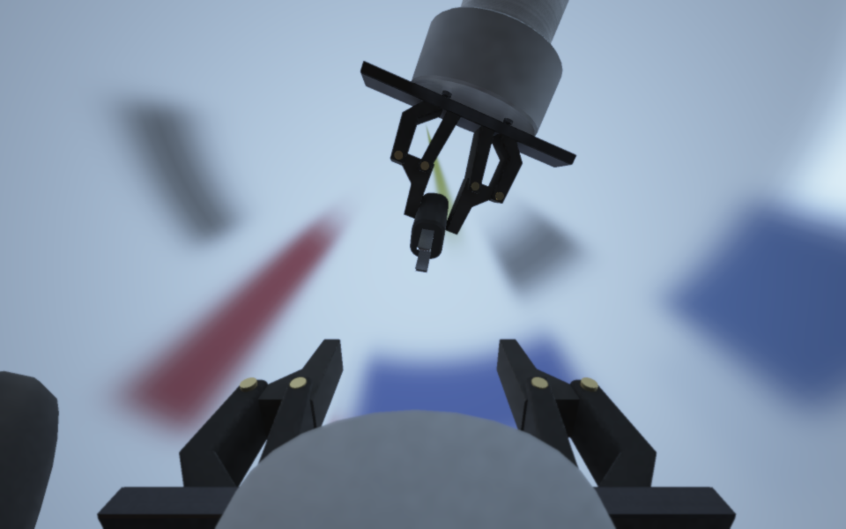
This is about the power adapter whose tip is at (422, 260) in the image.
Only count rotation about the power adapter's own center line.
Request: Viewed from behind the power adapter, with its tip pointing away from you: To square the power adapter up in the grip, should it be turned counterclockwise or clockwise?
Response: Counterclockwise
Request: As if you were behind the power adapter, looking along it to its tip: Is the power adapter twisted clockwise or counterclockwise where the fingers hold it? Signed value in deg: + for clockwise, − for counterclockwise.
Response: 14
